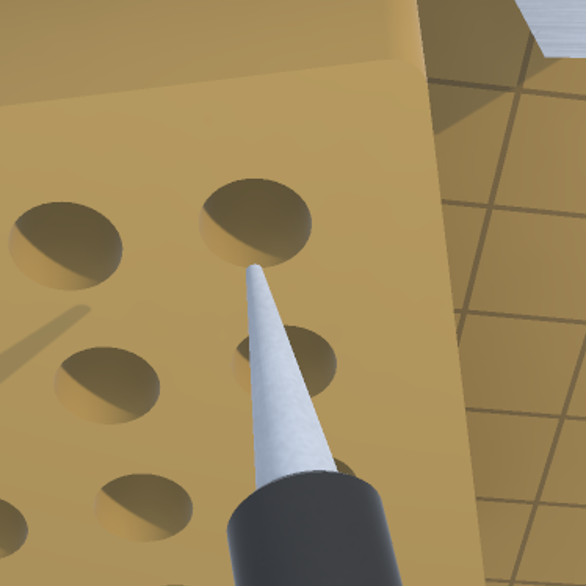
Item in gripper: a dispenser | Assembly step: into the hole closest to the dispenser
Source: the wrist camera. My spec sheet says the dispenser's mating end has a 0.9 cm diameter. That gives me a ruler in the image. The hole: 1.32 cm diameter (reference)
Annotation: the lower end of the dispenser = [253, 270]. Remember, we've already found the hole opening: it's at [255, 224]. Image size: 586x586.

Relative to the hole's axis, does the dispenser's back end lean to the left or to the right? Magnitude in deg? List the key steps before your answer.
Tip at [253, 270]
30 mm back along its center line: [298, 488]
If it were straight, that would be at [248, 466]
The difference has a component of 51.1 px to the right
At about 10.41 px/mm, that's 51.1 / 10.41 = 4.9 mm
Its back end leans asin(4.9 / 30) = 9° that way, so its tip points to the left
=> right, 9°
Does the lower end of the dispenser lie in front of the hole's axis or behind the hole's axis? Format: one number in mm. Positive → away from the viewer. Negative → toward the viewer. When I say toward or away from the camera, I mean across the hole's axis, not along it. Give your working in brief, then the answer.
Tip at [253, 270], hole at [255, 224]
Gap along the axis ≈ 11.8 mm
Pushed straight in, it lands at [255, 206]
Its miss has a component of 17.9 px toward the viewer
Scale that way ≈ 6.86 px/mm
Offset = 17.9 / 6.86 = 2.6 mm
=> -2.6
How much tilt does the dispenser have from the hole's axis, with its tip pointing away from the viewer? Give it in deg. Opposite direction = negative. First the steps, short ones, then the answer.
If it were straight, the dispenser would be seen about 39° from end-on
It's seen about 46° from end-on
Its back end leans 46 - 39 = 7° away from the viewer, so its tip points toward the viewer
=> -7
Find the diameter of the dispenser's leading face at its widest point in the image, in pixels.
16 px
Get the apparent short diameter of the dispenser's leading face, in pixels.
11 px
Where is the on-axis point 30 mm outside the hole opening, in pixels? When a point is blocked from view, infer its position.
[250, 401]
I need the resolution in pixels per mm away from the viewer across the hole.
6.8
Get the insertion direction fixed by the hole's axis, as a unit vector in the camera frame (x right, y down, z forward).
[-0.06, -0.60, 0.80]
